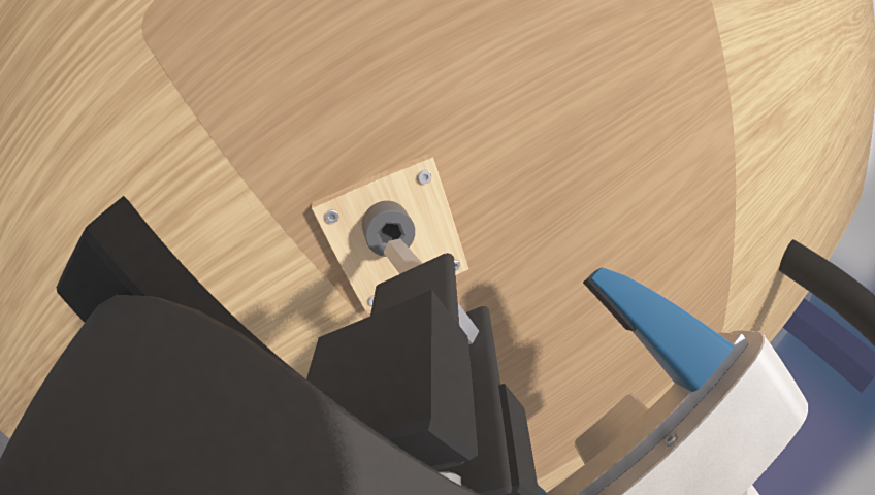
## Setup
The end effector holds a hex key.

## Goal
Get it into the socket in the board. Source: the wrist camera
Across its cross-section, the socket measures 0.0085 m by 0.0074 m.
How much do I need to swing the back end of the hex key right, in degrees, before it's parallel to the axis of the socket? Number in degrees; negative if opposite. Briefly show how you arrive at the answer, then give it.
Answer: Tip at (394, 249)
10 mm back along its center line: (405, 262)
If it were straight, that would be at (401, 263)
The difference has a component of 4.4 px right
At about 3.36 px/mm, that's 4.4 / 3.36 = 1.3 mm
Its back end leans asin(1.3 / 10) = 7° that way, so its tip points left
Final answer: -7
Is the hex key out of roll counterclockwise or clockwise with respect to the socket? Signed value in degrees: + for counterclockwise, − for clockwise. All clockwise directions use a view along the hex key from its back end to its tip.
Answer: 13
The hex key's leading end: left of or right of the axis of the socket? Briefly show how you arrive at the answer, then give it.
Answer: Tip at (394, 249), socket at (390, 234)
Gap along the axis ≈ 10.4 mm
Pushed straight in, it lands at (388, 236)
Its miss has a component of 2.3 px left
Scale that way ≈ 2.89 px/mm
Offset = 2.3 / 2.89 = 0.8 mm
Final answer: Left
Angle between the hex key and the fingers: 26 deg
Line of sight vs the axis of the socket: 26 deg
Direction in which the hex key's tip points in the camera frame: [-0.41, -0.39, 0.82]
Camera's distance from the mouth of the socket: 12.6 cm
